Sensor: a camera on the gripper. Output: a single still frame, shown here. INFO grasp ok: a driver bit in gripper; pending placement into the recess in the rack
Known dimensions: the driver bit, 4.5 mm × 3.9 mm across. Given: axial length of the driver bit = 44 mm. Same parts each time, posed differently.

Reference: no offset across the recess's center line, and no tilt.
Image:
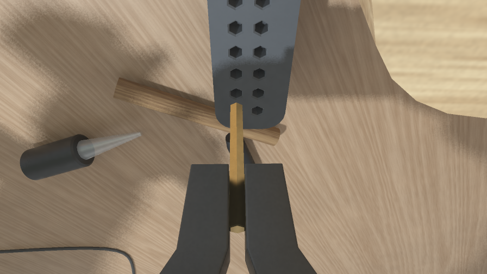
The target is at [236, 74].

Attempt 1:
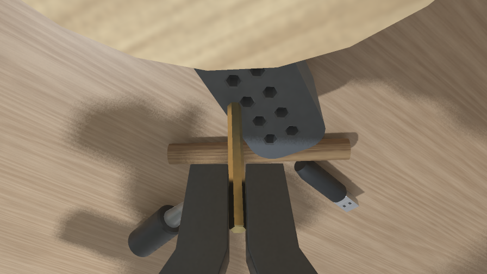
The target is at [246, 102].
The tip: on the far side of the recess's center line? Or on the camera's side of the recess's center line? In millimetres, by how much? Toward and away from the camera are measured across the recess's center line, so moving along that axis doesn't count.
far side, 0.3 mm
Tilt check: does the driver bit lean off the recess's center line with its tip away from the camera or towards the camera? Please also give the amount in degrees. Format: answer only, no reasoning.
towards, 6 degrees
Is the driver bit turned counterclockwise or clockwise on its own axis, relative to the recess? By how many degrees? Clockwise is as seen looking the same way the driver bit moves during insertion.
clockwise, 5 degrees
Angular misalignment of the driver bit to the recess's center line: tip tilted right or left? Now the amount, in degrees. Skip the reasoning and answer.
left, 4 degrees
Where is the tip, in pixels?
[234, 106]
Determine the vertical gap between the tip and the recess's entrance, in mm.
1.9 mm

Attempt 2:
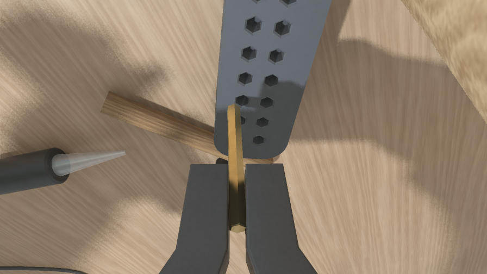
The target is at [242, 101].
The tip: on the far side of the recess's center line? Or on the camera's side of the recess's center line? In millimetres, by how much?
camera's side, 0.6 mm
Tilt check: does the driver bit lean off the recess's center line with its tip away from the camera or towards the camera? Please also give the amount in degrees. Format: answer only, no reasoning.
towards, 2 degrees
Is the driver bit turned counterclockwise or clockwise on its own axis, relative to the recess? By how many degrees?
clockwise, 1 degree
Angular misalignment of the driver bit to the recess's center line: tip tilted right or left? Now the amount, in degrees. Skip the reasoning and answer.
left, 1 degree
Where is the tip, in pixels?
[233, 108]
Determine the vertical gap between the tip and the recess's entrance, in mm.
4.3 mm

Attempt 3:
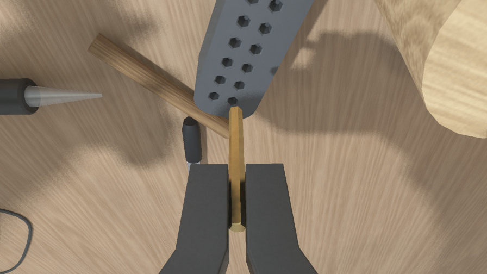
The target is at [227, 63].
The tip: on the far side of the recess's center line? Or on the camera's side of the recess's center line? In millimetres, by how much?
camera's side, 1.5 mm
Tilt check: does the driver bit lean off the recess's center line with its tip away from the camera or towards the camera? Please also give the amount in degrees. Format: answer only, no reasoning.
away, 2 degrees
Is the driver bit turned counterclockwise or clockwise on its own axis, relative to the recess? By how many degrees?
clockwise, 1 degree
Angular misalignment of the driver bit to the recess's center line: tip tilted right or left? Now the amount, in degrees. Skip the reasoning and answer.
0 degrees
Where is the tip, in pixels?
[235, 110]
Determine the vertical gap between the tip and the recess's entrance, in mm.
29.6 mm

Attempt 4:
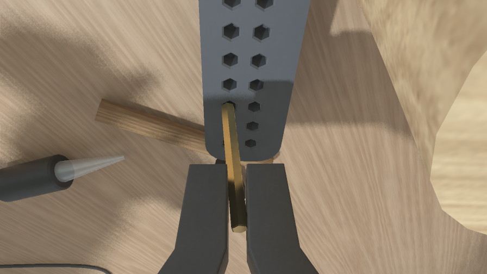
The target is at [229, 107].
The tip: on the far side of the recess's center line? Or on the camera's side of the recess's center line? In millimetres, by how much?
camera's side, 1.0 mm
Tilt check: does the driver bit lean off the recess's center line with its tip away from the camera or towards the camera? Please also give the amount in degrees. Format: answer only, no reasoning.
0 degrees
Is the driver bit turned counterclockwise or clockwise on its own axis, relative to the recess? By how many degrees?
counterclockwise, 11 degrees
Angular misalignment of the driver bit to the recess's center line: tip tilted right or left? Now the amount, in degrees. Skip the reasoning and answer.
left, 5 degrees
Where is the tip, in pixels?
[227, 107]
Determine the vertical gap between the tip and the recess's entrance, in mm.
1.0 mm

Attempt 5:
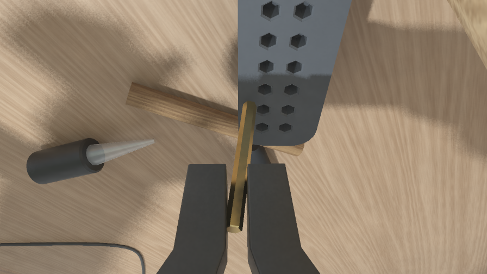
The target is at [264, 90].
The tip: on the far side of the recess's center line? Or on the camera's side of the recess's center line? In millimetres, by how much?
far side, 4.3 mm
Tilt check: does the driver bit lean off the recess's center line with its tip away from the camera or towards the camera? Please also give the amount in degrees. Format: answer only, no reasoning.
away, 1 degree
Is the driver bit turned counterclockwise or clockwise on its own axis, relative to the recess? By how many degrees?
counterclockwise, 21 degrees
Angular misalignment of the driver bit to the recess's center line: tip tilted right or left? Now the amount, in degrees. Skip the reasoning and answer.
right, 5 degrees
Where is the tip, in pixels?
[250, 104]
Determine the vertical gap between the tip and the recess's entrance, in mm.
2.1 mm

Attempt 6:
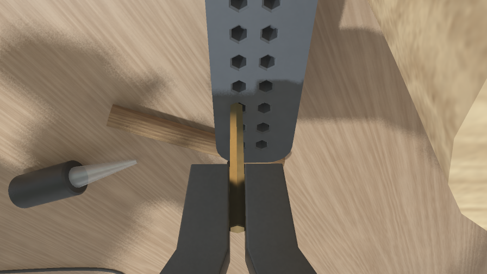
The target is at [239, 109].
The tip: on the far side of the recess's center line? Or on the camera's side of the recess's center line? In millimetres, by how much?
camera's side, 1.1 mm
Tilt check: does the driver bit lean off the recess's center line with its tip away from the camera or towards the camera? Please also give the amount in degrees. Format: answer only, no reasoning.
0 degrees
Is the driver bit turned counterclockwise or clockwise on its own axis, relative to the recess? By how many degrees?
0 degrees
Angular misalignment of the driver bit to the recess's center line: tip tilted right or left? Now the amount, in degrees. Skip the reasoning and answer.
0 degrees
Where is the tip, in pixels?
[236, 107]
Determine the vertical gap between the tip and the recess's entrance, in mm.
0.2 mm

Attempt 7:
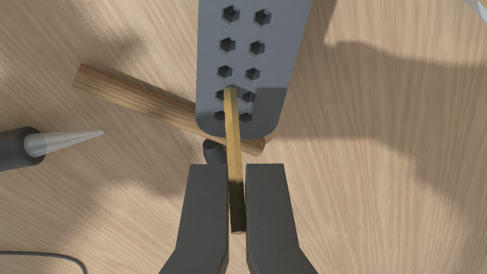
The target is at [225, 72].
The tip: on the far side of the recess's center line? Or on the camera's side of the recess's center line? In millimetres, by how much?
far side, 6.2 mm
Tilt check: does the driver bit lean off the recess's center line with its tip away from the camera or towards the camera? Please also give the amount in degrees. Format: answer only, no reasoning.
towards, 15 degrees
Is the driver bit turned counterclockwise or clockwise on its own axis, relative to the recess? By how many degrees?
counterclockwise, 4 degrees
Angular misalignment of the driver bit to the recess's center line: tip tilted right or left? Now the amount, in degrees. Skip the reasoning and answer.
left, 4 degrees
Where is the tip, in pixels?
[229, 90]
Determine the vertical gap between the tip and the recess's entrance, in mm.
0.6 mm
